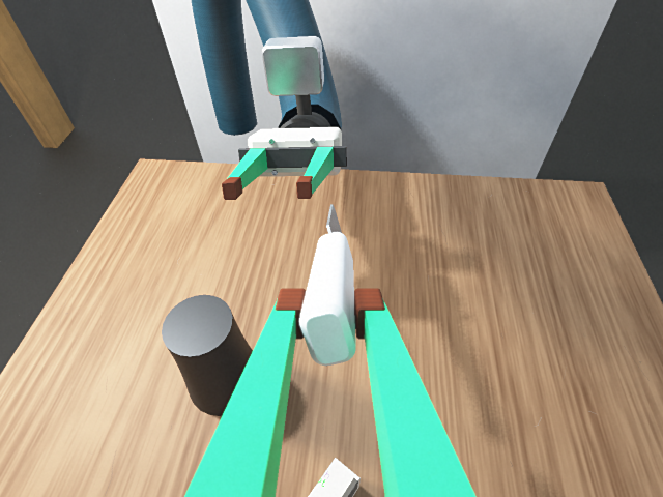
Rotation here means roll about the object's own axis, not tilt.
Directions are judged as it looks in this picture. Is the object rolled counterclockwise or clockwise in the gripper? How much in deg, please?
counterclockwise, 16.2°
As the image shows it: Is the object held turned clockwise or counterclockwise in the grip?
counterclockwise
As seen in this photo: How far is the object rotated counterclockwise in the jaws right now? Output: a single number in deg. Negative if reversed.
16.2
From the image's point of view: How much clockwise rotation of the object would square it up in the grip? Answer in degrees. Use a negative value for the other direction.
16.2
